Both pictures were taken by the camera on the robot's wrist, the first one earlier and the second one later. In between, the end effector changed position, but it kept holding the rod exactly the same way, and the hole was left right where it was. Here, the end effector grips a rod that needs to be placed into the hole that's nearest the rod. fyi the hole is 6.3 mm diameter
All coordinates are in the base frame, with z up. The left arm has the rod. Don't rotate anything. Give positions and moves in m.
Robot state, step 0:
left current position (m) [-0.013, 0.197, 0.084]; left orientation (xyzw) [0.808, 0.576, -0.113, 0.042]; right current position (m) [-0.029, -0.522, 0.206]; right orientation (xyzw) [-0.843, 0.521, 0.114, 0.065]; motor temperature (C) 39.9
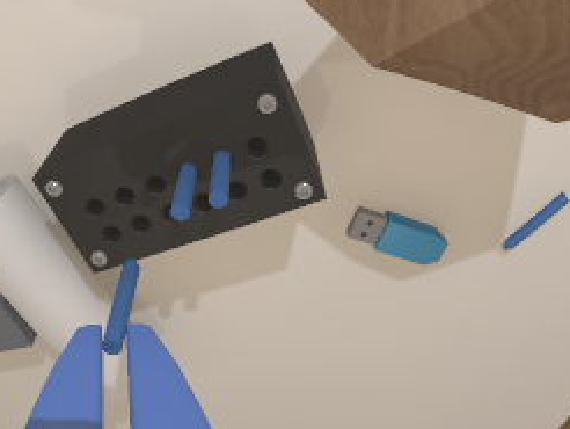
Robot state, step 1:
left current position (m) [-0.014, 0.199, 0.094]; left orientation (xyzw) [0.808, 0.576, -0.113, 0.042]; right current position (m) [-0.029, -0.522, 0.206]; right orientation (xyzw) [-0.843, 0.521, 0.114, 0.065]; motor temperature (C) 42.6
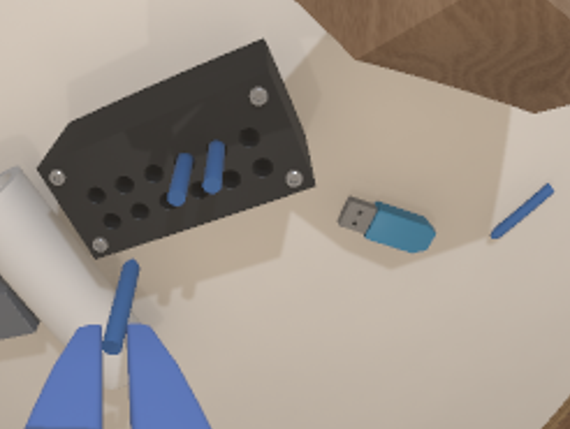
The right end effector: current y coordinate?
-0.522
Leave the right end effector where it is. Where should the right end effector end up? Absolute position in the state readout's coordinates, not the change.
[-0.029, -0.522, 0.206]
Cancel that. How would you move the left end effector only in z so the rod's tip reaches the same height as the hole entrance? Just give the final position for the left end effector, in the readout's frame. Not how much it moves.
[-0.014, 0.199, 0.066]
